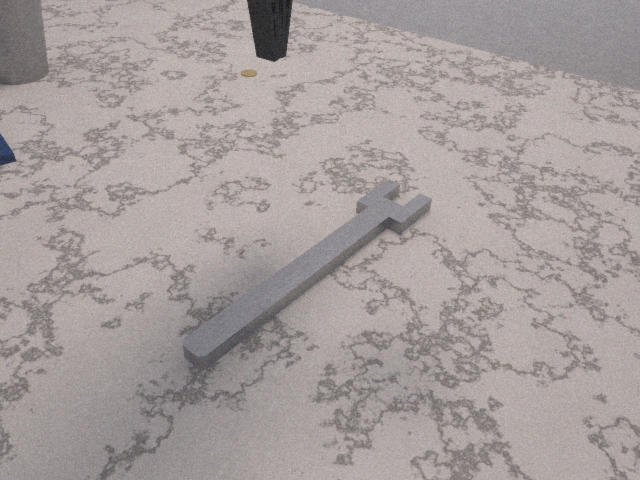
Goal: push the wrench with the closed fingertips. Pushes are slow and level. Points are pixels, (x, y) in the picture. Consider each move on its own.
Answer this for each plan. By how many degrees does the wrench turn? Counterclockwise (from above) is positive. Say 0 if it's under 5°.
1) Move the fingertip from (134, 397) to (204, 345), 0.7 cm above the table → 0
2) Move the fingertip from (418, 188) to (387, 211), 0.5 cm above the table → 0
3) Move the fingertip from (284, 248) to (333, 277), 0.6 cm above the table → 19
